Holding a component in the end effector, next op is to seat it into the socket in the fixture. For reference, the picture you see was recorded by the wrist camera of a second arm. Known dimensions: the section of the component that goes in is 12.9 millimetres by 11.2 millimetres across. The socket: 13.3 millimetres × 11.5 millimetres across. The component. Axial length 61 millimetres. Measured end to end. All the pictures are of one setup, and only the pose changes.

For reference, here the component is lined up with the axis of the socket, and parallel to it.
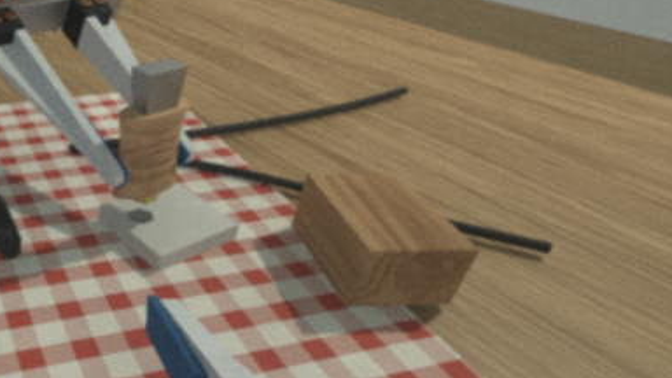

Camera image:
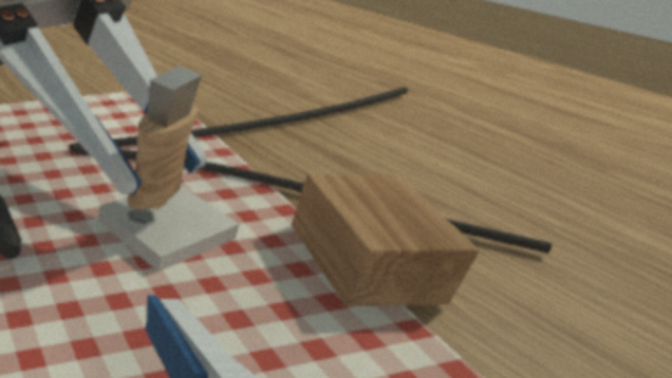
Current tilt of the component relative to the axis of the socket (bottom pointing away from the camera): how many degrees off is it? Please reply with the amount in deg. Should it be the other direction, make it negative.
4
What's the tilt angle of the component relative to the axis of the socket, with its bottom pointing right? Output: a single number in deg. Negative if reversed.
-2
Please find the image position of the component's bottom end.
(152, 201)
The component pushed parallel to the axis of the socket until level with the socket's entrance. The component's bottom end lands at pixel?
(150, 215)
